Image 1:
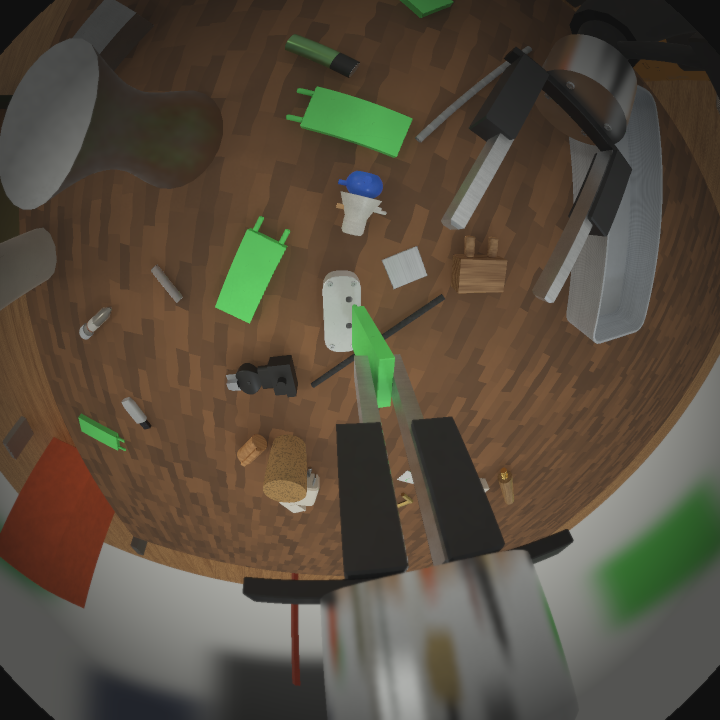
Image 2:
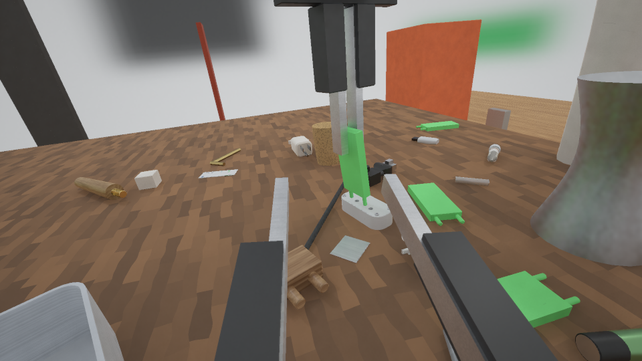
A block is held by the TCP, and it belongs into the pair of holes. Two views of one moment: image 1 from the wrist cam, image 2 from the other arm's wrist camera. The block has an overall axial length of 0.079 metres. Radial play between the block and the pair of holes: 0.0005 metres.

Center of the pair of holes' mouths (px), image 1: (349, 312)
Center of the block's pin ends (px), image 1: (354, 319)
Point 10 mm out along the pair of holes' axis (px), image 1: (349, 318)
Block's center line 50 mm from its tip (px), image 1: (371, 355)
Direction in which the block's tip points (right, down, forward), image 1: [-0.22, -0.53, 0.82]
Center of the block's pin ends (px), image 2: (358, 201)
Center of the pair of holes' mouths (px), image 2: (363, 204)
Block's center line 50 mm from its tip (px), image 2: (351, 157)
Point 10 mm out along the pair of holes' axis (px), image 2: (363, 196)
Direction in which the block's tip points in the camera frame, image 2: [0.19, 0.85, 0.48]
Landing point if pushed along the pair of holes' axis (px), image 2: (358, 204)
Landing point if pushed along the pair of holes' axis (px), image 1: (353, 317)

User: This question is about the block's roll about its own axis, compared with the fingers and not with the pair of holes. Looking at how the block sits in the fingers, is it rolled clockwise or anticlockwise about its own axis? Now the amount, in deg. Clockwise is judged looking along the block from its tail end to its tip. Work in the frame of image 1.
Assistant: 0.0°

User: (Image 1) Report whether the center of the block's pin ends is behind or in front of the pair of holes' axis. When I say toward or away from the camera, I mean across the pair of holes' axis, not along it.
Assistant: Behind

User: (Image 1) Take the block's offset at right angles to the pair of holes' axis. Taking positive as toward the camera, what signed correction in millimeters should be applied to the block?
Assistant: +4 mm

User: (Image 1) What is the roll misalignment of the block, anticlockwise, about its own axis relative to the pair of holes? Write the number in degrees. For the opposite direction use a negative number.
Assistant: 0.0

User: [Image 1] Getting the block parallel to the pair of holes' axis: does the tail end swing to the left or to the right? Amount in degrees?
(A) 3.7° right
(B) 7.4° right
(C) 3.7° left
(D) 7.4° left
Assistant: D

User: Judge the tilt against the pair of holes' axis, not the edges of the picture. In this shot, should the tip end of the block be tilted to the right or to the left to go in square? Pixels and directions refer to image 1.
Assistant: It should be tilted to the right.
